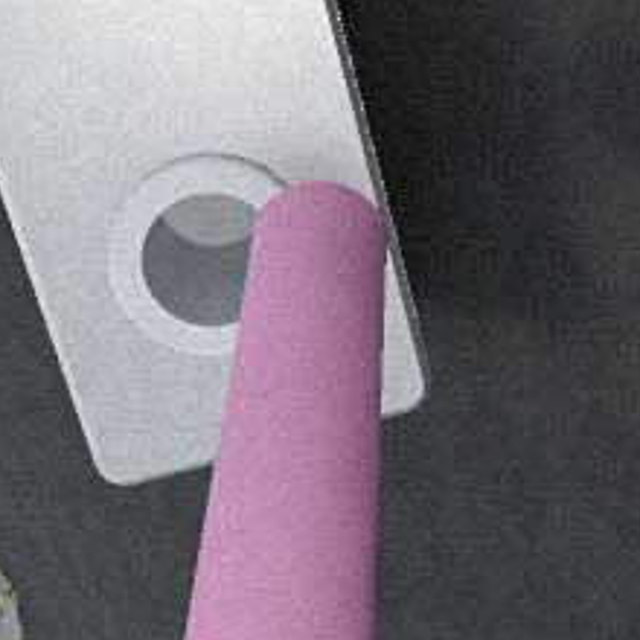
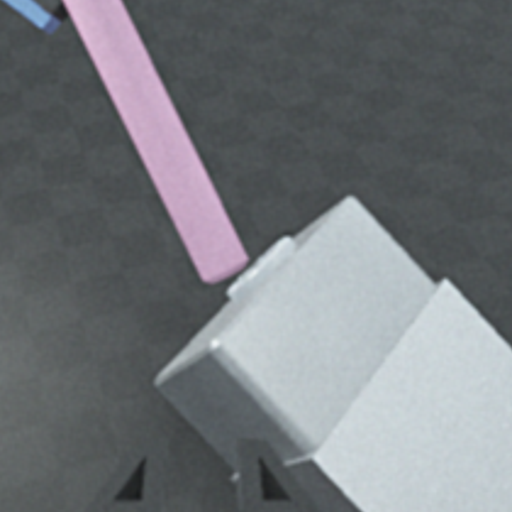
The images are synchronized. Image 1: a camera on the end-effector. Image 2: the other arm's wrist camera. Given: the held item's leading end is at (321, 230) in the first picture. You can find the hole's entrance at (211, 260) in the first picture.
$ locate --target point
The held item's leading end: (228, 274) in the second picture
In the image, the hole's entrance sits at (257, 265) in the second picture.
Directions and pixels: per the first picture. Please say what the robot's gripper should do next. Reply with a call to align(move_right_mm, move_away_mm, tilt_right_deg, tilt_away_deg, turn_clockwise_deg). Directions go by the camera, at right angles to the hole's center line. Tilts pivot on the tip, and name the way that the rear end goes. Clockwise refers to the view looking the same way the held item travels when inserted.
align(-10.5, 2.9, 7, -15, 0)
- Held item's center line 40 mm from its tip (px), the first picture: (290, 527)
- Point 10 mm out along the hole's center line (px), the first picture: (210, 294)
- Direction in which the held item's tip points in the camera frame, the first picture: [0.10, -0.58, 0.81]
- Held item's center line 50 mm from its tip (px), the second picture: (136, 90)
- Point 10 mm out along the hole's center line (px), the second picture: (228, 234)
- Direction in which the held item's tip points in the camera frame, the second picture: [0.45, 0.89, 0.05]
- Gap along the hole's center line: 2.6 mm
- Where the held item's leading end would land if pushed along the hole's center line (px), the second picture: (235, 282)
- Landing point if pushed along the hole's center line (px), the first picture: (319, 222)

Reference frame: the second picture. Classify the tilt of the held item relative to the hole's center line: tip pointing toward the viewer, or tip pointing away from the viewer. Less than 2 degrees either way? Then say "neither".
neither
